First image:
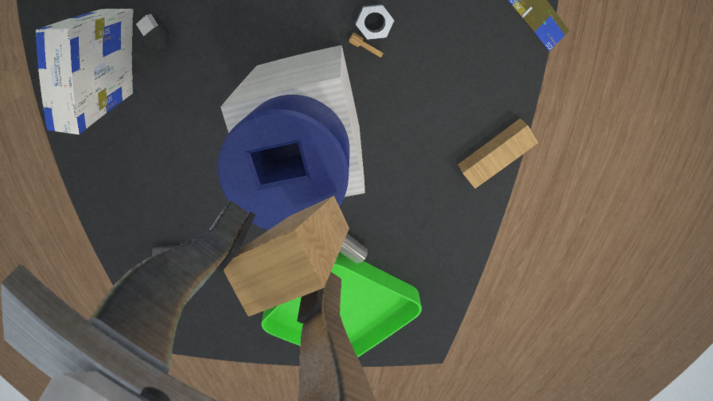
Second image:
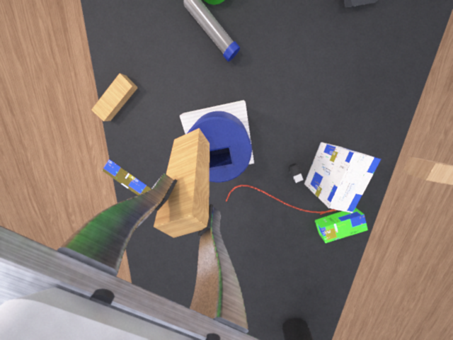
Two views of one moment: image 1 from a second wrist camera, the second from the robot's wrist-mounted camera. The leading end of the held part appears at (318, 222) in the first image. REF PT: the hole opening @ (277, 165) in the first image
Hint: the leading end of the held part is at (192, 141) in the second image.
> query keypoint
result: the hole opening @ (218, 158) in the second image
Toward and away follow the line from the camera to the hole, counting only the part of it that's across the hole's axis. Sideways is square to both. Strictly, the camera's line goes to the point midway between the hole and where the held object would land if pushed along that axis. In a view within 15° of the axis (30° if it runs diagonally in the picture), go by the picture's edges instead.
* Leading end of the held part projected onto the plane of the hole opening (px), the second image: (195, 136)
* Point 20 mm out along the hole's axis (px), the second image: (217, 167)
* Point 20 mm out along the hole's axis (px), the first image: (268, 182)
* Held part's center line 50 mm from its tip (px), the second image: (186, 187)
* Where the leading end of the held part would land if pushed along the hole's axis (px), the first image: (321, 206)
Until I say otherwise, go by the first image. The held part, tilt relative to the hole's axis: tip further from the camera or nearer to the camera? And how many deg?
Further, 18°
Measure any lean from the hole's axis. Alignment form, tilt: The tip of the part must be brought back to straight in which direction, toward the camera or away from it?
The tip must be brought back 18° toward the camera.
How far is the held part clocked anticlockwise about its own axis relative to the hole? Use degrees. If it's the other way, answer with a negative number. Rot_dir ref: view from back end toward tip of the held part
+14
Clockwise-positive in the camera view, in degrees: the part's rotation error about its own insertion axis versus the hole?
-14°
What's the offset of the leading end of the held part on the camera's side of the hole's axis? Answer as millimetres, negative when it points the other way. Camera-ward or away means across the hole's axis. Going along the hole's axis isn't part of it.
-13.7
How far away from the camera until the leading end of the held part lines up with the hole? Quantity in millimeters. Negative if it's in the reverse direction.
-13.7
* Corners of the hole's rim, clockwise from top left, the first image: (249, 154), (296, 143), (306, 177), (259, 186)
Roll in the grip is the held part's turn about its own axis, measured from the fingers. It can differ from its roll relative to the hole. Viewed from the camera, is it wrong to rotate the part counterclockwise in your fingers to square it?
No
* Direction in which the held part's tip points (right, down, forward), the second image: [-0.07, -0.73, 0.68]
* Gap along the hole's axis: 15.6 mm
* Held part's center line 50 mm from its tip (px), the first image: (293, 249)
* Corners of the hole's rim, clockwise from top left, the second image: (203, 152), (228, 148), (232, 164), (208, 169)
